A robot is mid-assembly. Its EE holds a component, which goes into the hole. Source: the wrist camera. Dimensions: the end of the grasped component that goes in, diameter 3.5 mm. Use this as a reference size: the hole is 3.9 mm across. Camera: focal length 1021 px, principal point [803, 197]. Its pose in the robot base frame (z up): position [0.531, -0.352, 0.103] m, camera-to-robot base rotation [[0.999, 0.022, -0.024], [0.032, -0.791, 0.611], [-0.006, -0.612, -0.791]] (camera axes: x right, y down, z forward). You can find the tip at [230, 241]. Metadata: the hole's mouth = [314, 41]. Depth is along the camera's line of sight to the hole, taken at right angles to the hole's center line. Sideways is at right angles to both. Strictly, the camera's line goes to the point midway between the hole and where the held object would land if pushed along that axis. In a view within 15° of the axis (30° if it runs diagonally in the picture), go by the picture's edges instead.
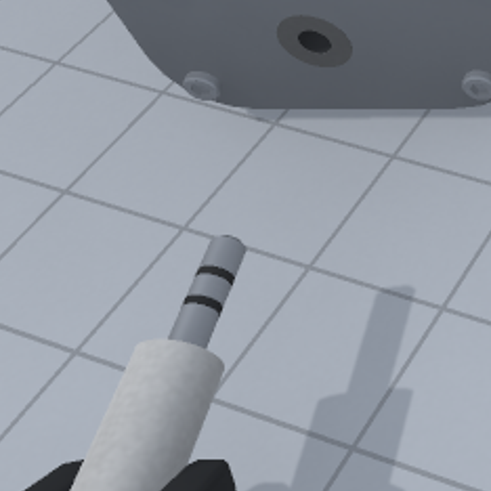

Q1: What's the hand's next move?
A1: It's lined up and straight, so push it straight in.
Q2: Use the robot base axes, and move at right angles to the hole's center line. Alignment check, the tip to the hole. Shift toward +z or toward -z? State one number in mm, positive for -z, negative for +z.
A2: 0.0
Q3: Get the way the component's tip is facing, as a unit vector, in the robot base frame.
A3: [-0.03, 1.00, 0.00]
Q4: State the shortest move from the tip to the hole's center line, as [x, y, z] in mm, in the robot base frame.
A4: [0.0, 0.0, 0.0]
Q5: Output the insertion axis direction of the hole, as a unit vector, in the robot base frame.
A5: [-0.03, 1.00, 0.00]
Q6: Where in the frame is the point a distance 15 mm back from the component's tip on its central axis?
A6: [176, 368]
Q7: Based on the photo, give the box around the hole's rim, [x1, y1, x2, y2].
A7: [298, 30, 331, 53]
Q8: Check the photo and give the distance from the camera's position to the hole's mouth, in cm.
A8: 14.2 cm
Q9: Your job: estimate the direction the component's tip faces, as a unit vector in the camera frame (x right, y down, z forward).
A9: [0.00, -0.79, 0.61]
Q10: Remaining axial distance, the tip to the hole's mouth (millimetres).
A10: 30.3 mm
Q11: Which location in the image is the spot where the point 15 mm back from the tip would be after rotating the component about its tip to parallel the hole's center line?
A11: [176, 368]
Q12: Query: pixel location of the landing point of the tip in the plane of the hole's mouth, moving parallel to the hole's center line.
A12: [314, 41]
